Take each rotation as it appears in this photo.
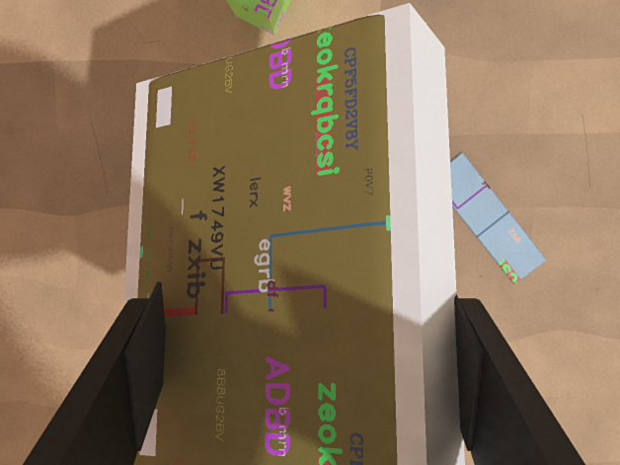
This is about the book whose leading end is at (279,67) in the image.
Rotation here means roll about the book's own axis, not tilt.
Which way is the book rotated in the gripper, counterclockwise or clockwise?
counterclockwise

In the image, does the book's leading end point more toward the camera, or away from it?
away
